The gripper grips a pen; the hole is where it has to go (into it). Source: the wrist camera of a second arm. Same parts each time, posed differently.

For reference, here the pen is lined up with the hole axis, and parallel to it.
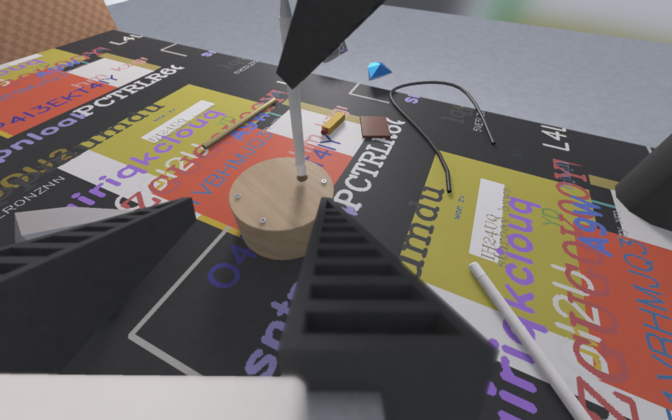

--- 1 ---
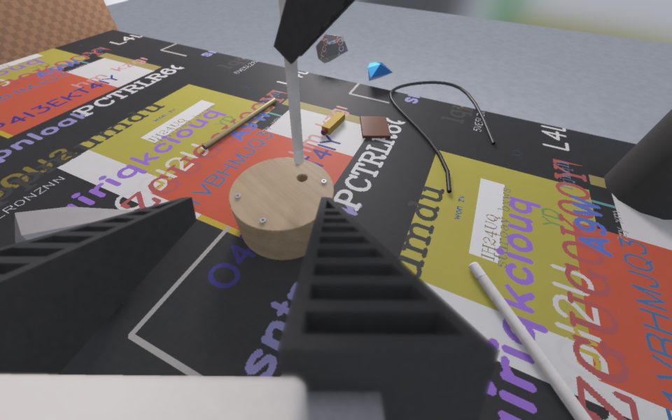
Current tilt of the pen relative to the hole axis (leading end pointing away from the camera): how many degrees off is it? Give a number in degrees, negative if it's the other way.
-4
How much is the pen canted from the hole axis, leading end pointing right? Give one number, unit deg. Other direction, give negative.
-1
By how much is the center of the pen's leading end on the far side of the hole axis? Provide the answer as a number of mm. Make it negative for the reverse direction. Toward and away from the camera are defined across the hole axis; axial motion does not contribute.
-1.4
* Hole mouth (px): x=302, y=177
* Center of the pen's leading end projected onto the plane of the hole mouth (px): x=300, y=179

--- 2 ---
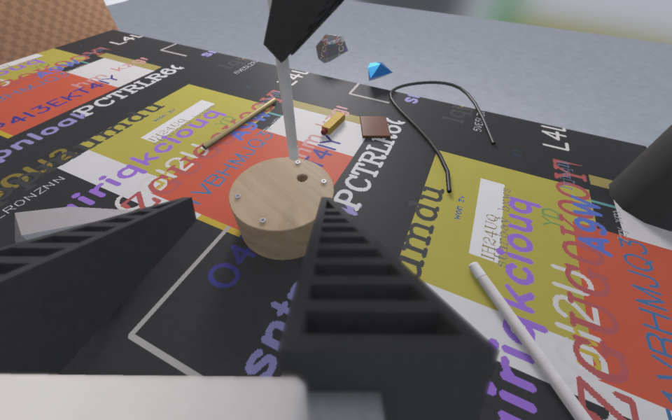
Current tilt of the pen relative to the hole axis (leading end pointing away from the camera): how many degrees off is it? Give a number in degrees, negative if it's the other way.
0
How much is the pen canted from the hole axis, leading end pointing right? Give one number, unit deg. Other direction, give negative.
0
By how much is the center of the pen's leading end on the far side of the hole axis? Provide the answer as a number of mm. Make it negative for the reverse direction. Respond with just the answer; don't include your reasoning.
2.9
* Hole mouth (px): x=302, y=177
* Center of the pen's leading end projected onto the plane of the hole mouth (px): x=296, y=176

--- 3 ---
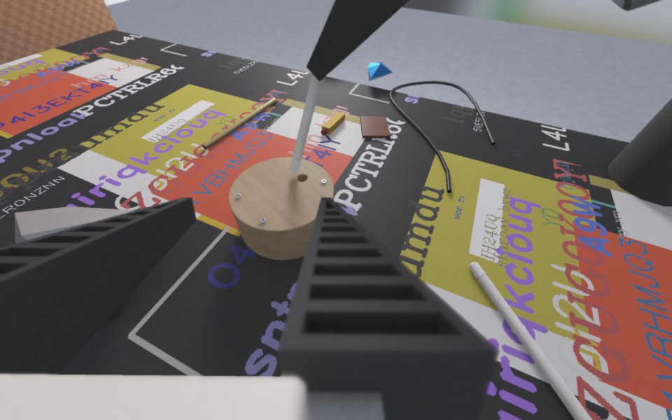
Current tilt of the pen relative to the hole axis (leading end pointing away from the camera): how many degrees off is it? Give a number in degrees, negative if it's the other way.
-20
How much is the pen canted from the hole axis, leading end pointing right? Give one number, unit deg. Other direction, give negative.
-19
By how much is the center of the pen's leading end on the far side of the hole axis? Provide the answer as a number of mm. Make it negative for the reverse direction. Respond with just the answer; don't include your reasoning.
4.5
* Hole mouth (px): x=302, y=177
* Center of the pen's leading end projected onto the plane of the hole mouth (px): x=294, y=175

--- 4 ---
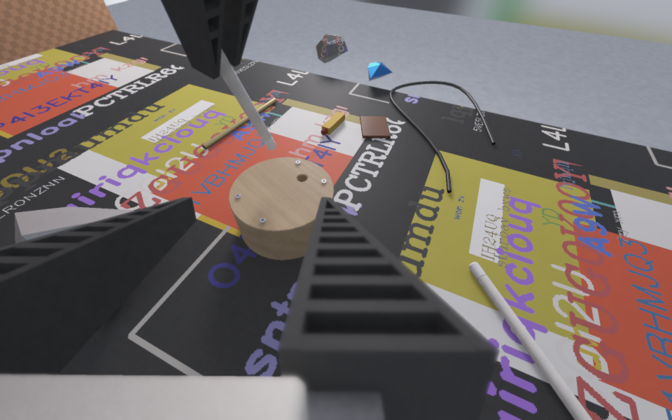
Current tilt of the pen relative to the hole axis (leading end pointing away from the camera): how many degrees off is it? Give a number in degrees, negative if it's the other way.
17
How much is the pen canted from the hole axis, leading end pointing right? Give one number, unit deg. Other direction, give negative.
13
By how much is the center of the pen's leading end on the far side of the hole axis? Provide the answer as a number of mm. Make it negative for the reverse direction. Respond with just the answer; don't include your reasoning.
17.5
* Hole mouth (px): x=302, y=177
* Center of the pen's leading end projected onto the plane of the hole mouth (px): x=276, y=167
